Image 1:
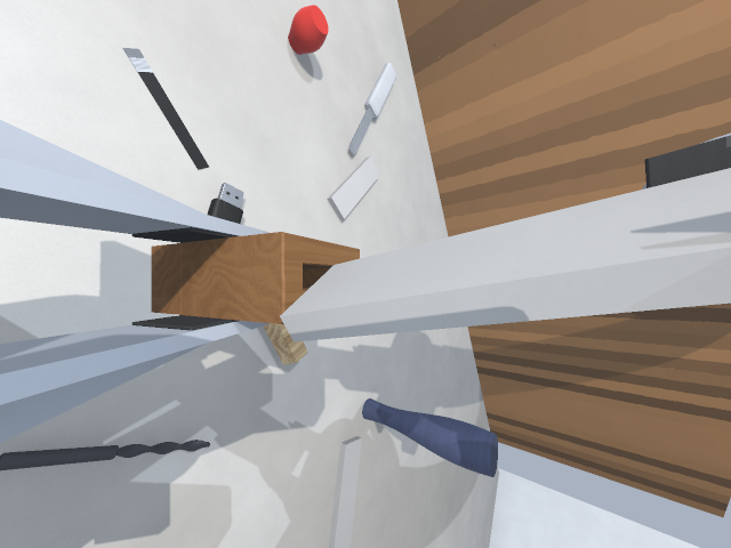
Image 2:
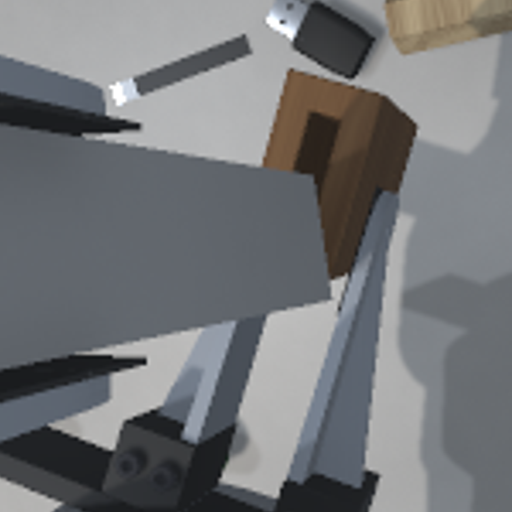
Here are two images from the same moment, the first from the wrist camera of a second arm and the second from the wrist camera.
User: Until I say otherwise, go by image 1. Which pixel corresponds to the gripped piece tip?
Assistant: (316, 297)

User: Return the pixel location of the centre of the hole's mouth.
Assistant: (331, 277)

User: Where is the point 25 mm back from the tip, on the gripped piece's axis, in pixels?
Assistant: (425, 277)

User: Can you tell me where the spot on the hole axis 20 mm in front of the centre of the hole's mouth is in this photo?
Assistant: (402, 276)

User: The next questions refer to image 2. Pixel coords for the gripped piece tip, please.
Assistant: (309, 240)

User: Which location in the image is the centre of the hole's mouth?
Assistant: (308, 174)

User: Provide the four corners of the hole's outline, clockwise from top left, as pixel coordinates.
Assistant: (310, 109), (341, 118), (307, 238), (276, 229)

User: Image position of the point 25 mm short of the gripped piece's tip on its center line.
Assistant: (238, 241)

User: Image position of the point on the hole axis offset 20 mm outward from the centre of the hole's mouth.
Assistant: (274, 168)

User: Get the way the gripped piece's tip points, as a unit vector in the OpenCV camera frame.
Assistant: [0.35, -0.01, 0.94]

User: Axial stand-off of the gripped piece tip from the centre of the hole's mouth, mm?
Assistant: 3 mm

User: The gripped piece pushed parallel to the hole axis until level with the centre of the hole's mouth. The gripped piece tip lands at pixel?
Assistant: (314, 239)

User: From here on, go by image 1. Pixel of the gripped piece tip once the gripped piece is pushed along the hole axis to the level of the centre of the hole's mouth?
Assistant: (304, 297)

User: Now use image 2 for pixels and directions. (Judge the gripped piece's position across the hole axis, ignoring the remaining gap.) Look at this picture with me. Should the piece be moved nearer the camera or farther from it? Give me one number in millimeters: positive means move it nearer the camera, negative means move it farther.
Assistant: -1 mm

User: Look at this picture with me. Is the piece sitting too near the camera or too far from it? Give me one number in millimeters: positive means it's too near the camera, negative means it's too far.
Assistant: +1 mm

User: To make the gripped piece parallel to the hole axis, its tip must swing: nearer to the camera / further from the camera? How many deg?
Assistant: 10 degrees further

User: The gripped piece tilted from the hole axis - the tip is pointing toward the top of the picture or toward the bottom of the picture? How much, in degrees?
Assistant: 1 degree down

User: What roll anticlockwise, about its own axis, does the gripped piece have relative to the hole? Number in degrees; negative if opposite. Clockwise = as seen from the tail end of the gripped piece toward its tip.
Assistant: 27

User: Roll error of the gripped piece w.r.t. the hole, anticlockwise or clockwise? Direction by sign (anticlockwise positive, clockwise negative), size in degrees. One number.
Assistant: 27

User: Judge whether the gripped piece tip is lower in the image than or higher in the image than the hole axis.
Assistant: lower

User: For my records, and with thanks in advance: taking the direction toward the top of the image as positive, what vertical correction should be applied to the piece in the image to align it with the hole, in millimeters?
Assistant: +12 mm

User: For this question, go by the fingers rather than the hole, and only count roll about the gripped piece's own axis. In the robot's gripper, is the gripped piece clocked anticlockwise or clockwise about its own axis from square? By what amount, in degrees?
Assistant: 8 degrees anticlockwise
